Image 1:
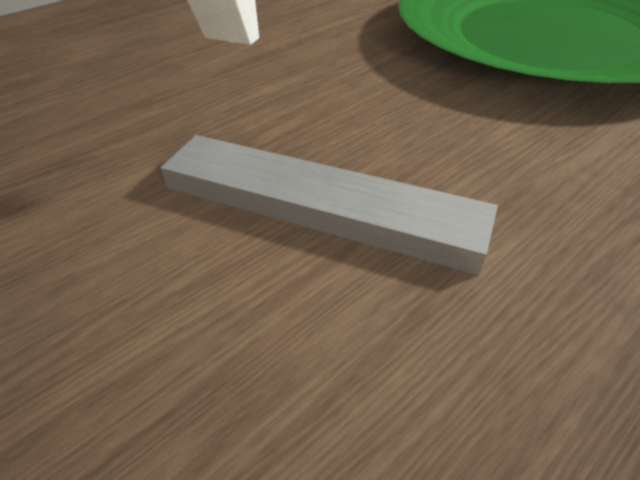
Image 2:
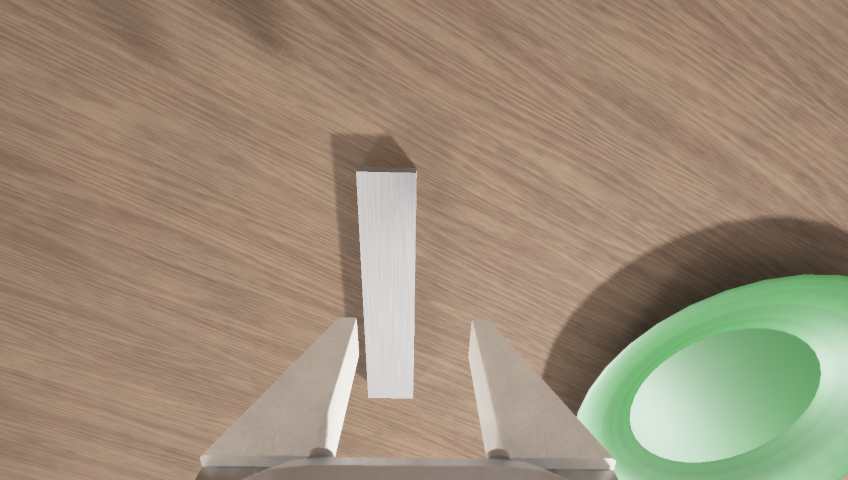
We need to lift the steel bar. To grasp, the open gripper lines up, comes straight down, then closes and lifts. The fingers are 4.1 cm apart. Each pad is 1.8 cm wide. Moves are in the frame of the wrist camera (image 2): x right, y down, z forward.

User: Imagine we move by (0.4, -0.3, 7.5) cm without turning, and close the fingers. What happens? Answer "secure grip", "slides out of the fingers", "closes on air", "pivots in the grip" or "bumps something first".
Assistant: bumps something first
